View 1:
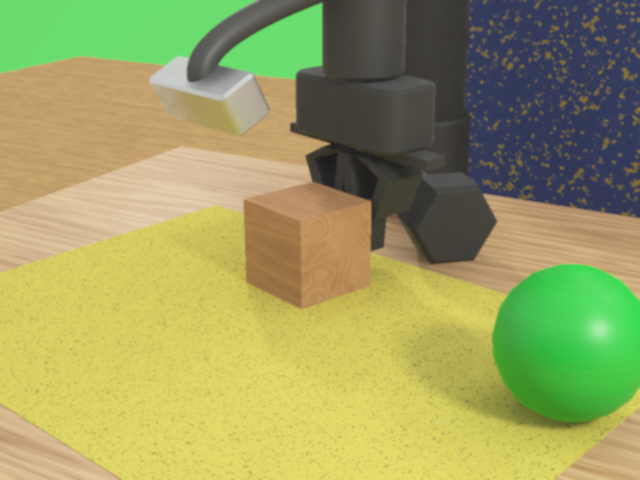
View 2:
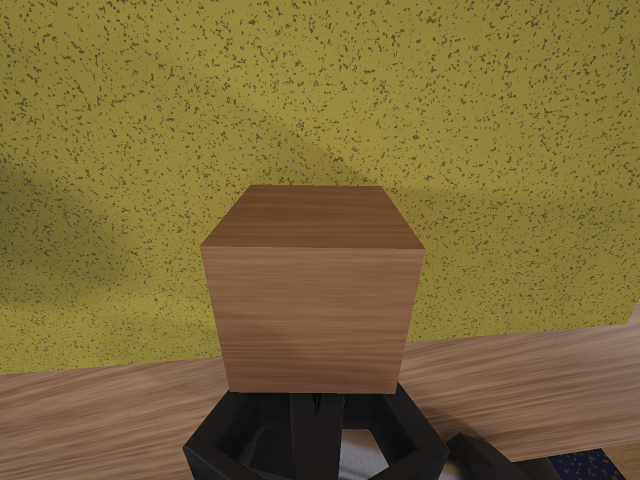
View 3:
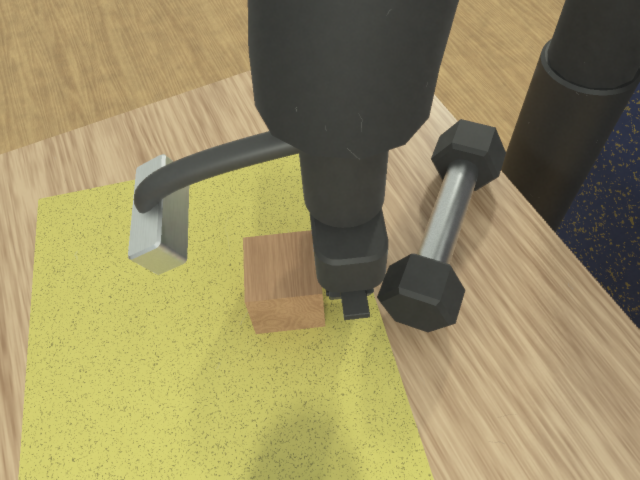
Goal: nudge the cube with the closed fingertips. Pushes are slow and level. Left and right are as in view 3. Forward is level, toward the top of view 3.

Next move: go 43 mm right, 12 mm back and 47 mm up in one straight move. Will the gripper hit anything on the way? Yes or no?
Yes
